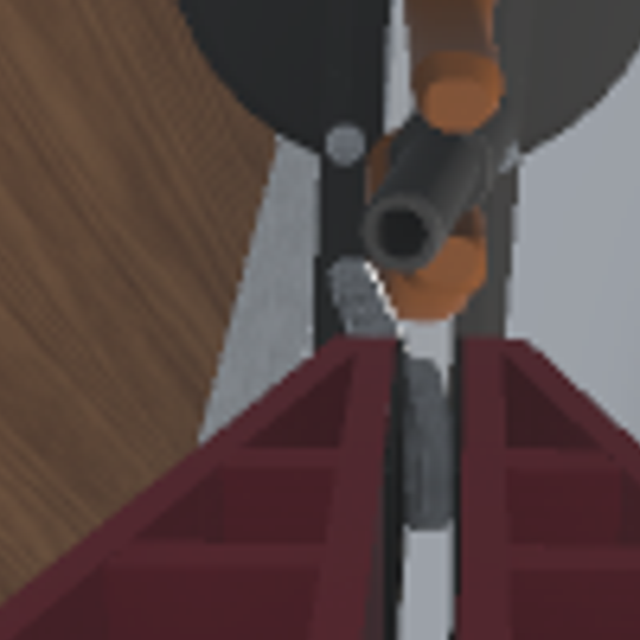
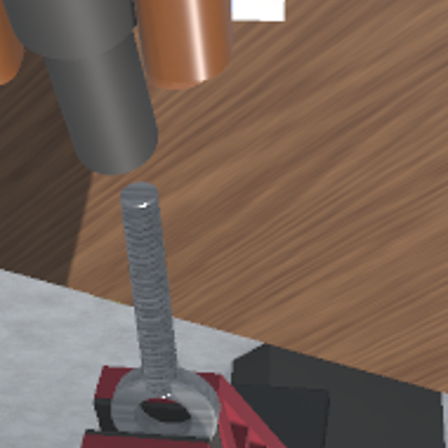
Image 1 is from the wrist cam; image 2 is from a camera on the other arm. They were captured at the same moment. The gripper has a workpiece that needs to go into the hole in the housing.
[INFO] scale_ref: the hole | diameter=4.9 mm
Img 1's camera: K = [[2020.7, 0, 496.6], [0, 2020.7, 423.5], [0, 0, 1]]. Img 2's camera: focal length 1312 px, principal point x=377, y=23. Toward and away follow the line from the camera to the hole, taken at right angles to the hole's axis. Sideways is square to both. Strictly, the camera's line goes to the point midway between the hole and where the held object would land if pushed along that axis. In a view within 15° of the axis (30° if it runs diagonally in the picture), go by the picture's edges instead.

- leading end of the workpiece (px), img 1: x=351, y=278
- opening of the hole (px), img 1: x=400, y=233
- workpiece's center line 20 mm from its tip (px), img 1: x=393, y=378
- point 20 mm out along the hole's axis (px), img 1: x=352, y=315
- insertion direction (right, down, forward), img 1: [0.15, -0.41, 0.90]
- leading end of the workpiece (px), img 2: x=138, y=192
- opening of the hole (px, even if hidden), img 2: x=117, y=141
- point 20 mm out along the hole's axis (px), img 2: x=148, y=244
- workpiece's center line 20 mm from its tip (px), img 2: x=156, y=338
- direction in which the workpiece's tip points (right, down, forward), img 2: [-0.01, -0.86, -0.51]
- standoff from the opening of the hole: 12.4 mm
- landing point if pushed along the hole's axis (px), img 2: x=119, y=125
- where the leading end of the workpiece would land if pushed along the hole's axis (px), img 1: x=380, y=229
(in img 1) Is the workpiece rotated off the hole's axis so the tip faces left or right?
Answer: left
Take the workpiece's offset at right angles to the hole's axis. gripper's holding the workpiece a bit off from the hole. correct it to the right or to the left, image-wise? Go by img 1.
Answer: to the right
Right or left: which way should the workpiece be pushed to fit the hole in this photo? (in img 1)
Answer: It should be pushed to the right.
